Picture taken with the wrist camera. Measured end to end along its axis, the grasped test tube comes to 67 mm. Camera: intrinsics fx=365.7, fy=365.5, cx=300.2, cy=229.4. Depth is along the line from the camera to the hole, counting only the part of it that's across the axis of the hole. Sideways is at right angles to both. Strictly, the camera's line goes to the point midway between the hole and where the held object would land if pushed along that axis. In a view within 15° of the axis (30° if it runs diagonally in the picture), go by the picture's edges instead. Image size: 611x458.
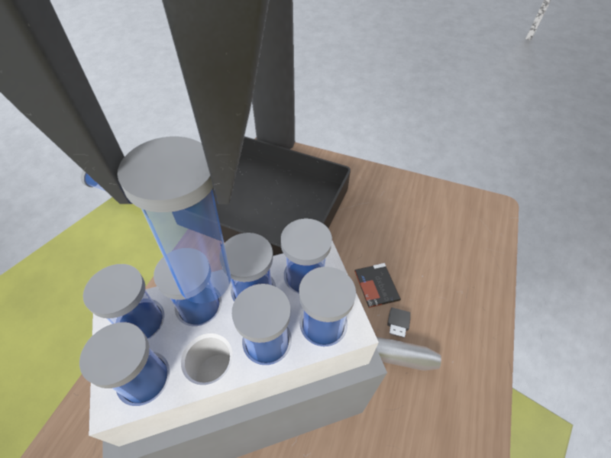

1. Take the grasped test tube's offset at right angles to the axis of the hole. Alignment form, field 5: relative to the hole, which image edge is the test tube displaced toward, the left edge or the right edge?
Right edge

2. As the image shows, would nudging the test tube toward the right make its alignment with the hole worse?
Yes

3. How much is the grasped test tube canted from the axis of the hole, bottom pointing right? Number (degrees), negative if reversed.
-2

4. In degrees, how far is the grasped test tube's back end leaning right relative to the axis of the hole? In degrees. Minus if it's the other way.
2

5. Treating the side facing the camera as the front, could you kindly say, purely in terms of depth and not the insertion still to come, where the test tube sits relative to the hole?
Behind it

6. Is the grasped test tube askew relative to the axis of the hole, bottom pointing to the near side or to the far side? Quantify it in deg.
far side, 1 degree
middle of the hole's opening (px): (206, 358)
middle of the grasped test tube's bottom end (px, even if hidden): (205, 280)
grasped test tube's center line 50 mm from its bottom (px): (179, 204)
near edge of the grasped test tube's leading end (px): (214, 298)
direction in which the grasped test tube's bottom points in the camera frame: [-0.04, 0.61, 0.79]
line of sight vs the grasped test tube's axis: 32 degrees
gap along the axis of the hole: 53 mm
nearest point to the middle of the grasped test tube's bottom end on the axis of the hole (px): (180, 314)
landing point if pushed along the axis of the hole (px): (225, 329)
